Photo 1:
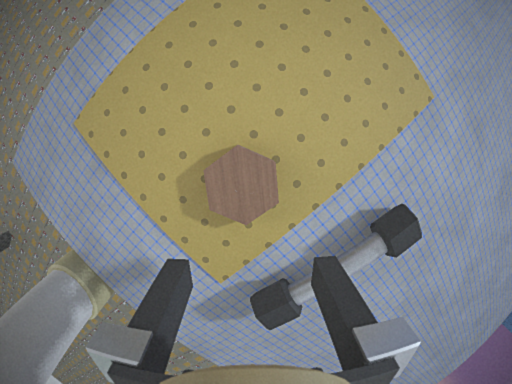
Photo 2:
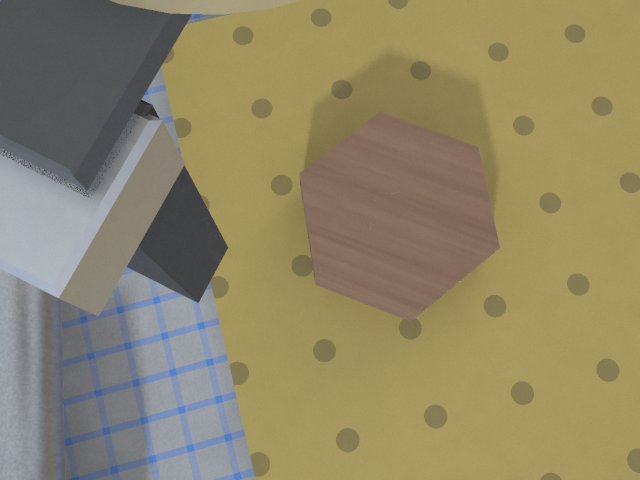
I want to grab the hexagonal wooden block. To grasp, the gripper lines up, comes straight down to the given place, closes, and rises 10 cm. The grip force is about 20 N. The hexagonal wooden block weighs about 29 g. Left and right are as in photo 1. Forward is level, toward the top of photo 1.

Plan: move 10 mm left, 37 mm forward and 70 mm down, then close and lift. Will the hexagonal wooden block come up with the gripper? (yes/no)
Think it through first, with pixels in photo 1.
Open fingertips: [195, 187] and [283, 186]
Their height above the table: 12 mm
Way in: clear.
The fingers overlap it by 5 mm from their tips.
Width at the pads: 59 mm
Once gripped, the pads press on it head-on.
Weight: about 29 g
Center of mass: [241, 184], 1 mm horizontally from the middle of where it's gripped
The pads can hold that.
Answer: yes

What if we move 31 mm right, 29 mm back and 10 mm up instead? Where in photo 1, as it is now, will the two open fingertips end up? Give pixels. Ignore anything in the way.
[242, 318] and [354, 309]

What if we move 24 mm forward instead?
[186, 238] and [316, 235]

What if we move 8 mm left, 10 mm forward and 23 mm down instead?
[186, 242] and [294, 241]

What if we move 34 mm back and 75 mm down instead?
[212, 259] and [290, 258]
